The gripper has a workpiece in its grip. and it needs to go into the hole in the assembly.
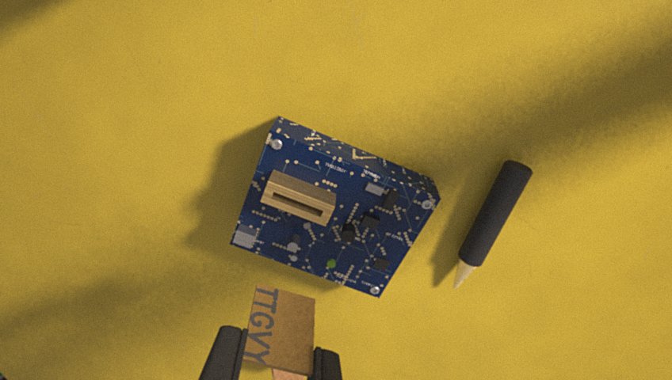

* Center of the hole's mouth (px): (297, 204)
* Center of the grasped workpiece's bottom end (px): (286, 292)
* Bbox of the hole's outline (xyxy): [271, 191, 323, 217]
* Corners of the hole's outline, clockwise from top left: (273, 191), (323, 211), (320, 217), (271, 198)
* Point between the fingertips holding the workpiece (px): (279, 344)
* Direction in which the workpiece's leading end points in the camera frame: [0.00, -0.53, 0.85]
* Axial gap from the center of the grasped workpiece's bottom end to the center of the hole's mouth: 44.8 mm
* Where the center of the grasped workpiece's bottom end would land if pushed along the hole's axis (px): (300, 230)
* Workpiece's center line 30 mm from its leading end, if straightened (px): (271, 355)
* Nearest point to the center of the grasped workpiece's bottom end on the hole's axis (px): (281, 262)
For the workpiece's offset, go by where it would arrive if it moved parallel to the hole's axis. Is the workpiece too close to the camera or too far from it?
Too far
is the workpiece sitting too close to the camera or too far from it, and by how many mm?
too far from the camera, 14.1 mm
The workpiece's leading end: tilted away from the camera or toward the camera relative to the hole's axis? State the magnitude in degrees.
Toward, 5°
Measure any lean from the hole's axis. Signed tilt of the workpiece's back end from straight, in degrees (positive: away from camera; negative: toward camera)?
+5°
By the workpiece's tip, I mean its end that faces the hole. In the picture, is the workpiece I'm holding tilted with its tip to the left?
Yes
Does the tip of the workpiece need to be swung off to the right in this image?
Yes.
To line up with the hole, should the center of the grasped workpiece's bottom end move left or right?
Left
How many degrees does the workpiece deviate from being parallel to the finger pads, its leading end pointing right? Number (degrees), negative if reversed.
0
